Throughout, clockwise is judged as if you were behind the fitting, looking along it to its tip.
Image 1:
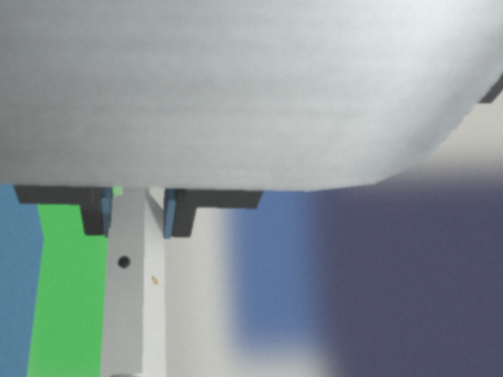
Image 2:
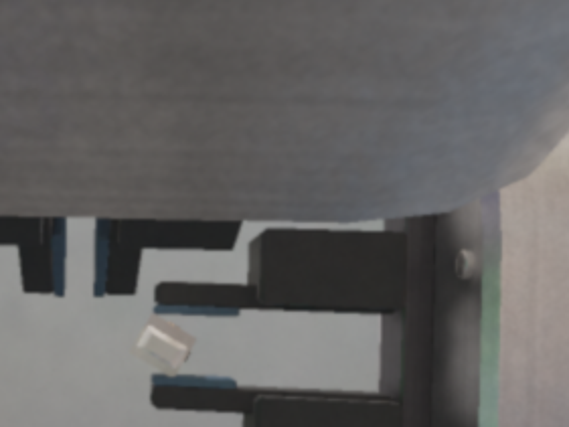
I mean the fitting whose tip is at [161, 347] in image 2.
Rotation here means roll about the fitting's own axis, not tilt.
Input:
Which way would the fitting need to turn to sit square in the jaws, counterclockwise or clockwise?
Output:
Clockwise
